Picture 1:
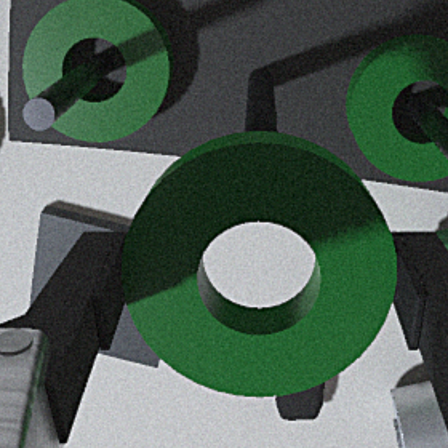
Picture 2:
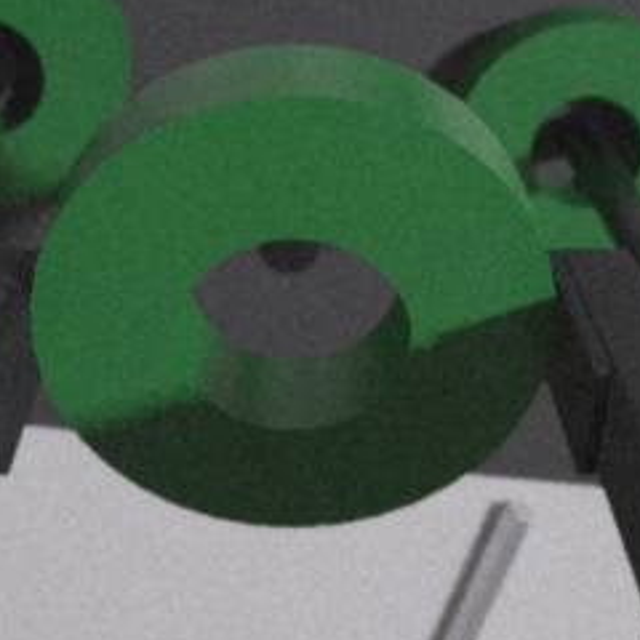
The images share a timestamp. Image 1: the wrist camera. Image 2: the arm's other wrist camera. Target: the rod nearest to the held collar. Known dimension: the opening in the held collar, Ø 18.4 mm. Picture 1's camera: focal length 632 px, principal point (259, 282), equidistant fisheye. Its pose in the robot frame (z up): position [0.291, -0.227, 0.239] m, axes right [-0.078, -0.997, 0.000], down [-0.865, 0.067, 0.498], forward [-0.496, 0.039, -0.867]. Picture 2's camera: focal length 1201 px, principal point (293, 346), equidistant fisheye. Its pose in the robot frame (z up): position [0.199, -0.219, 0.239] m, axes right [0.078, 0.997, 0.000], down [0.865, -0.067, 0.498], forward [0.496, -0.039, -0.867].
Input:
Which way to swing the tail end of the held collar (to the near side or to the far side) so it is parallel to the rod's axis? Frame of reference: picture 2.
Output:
Near side

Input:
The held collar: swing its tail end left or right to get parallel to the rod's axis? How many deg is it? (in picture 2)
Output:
0°

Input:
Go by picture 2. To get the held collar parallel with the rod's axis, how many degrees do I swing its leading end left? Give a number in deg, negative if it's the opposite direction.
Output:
0

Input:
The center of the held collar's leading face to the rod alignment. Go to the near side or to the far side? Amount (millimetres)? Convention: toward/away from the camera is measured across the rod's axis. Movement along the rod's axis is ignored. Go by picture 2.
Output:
11.5 mm to the far side
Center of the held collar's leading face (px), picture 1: (259, 256)
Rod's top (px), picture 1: (261, 136)
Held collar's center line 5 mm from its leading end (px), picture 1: (259, 268)
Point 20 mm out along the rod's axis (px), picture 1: (261, 170)
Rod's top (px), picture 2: (289, 245)
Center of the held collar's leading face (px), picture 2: (293, 271)
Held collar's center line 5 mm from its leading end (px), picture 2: (293, 304)
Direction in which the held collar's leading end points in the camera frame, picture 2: [0.00, -0.59, 0.81]
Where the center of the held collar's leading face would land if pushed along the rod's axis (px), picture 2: (293, 149)
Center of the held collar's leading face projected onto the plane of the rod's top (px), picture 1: (259, 190)
